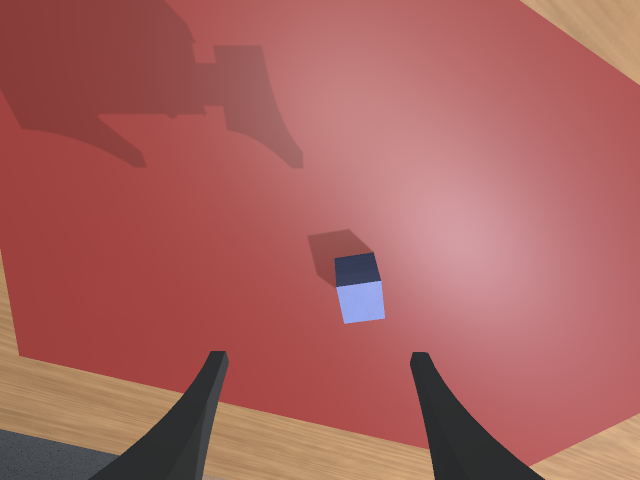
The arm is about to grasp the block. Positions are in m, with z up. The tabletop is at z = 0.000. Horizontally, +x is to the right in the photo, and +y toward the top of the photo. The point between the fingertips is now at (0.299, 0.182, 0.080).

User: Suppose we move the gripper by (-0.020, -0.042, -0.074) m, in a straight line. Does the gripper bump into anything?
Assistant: Yes.

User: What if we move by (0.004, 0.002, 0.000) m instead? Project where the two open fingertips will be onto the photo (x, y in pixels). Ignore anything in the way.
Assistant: (237, 353) and (422, 354)

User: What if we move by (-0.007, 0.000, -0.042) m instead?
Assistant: (235, 284) and (376, 285)

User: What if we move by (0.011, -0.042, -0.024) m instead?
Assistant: (273, 365) and (406, 366)

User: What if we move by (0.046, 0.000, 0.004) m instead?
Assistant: (343, 366) and (533, 367)

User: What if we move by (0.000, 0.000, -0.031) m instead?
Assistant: (244, 300) and (394, 301)

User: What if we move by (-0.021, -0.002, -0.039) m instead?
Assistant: (208, 291) and (350, 292)

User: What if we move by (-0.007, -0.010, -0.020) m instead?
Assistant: (226, 333) and (380, 334)

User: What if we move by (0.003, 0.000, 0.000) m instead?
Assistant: (236, 356) and (419, 357)
